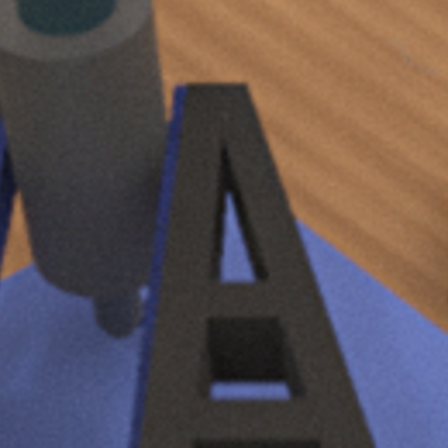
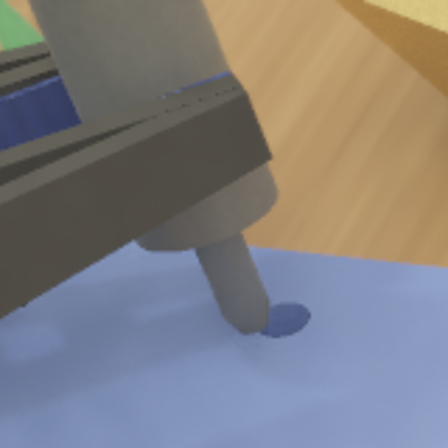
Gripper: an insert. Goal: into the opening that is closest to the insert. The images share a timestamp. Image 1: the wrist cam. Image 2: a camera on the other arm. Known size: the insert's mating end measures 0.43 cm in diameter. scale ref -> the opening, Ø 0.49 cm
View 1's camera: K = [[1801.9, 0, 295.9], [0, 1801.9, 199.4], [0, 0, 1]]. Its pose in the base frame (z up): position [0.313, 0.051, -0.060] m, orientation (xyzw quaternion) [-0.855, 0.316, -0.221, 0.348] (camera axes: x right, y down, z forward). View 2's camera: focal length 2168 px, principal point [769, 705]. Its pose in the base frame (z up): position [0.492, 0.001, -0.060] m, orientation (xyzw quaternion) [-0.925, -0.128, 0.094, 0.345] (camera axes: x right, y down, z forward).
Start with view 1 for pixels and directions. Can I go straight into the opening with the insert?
No. Swing the insert's upper end 11 deg to the right and 3 deg further from the camera, pivoting on its lower end. Shift the insert 2.6 mm further from the camera. Then slide it straight in.
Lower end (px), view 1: [121, 327]
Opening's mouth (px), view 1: [122, 310]
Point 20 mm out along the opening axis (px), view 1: [145, 142]
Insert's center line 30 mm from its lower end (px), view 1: [78, 70]
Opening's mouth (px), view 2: [283, 319]
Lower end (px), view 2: [254, 326]
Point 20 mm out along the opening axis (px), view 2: [220, 123]
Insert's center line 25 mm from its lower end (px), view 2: [140, 57]
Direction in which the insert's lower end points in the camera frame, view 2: [0.22, 0.76, 0.62]
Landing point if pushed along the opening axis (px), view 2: [255, 330]
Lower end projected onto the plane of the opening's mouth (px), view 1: [120, 331]
